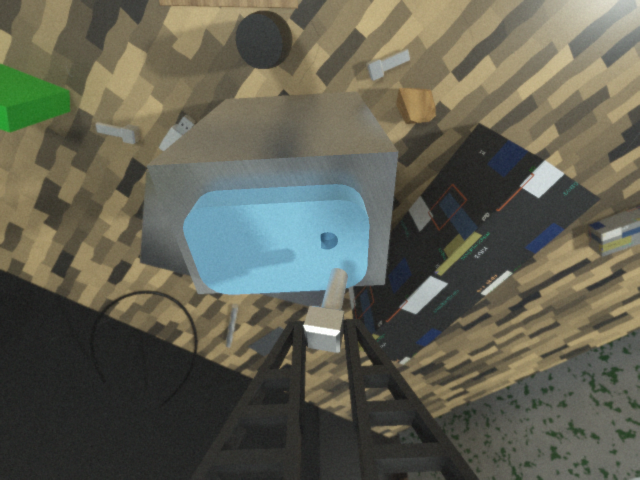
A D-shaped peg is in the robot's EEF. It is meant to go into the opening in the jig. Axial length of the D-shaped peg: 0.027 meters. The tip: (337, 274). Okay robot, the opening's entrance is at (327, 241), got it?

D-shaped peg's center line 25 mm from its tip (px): (323, 335)
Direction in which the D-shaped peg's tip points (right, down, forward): [0.21, -0.60, 0.77]
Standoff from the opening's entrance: 16 mm
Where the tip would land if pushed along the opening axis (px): (335, 247)
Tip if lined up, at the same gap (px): (329, 268)

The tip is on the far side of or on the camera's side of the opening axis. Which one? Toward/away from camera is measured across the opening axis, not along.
Far side

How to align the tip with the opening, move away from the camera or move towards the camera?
Towards

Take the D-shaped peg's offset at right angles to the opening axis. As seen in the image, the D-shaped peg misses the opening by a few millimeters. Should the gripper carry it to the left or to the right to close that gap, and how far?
To the left, 3 mm

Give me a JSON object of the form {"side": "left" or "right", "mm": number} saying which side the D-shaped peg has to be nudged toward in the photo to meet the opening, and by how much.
{"side": "left", "mm": 3}

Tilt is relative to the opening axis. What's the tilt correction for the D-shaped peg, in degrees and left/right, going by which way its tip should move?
14° left

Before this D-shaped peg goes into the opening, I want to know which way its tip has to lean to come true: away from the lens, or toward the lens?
Away from the lens

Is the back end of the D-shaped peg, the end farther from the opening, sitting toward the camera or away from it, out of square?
Away from it
